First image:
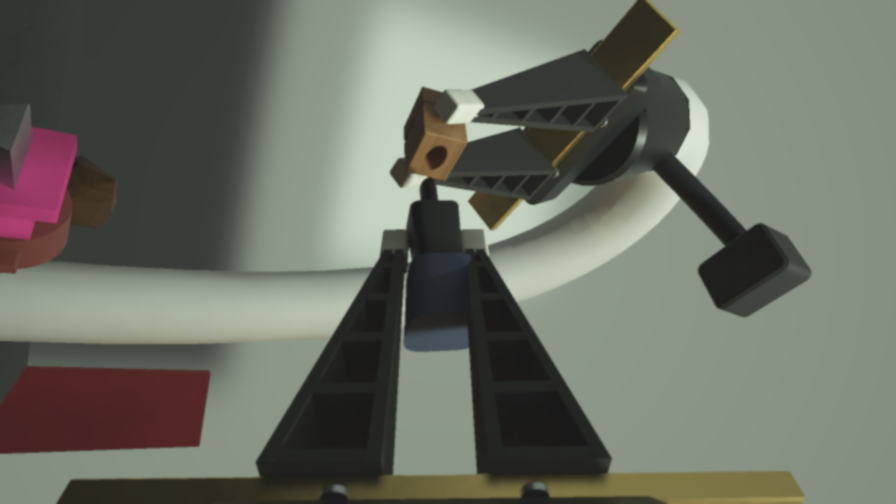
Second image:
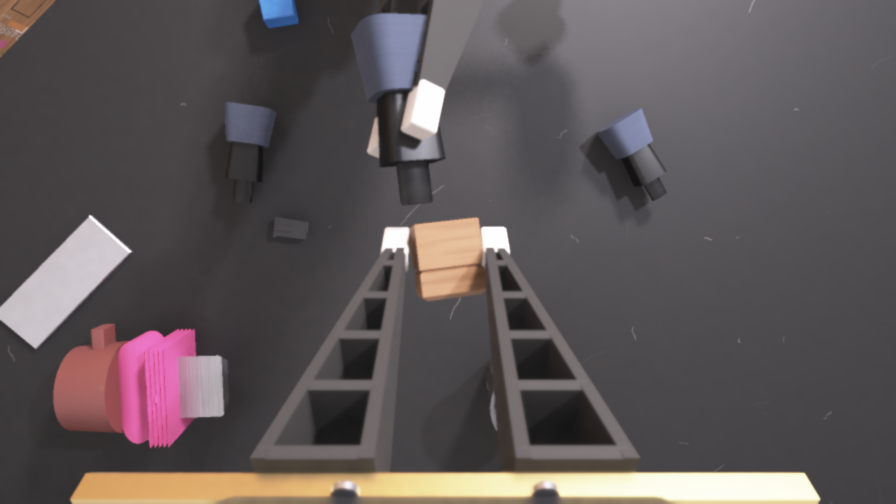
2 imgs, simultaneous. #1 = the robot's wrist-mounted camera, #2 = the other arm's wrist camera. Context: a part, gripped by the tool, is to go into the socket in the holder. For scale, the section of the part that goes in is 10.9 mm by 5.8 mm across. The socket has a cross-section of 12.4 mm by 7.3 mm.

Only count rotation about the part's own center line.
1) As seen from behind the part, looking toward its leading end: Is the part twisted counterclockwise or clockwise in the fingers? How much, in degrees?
8.9 degrees clockwise

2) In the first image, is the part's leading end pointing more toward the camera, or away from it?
away

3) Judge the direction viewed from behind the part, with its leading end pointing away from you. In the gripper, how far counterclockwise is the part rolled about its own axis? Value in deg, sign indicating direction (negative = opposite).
-8.9
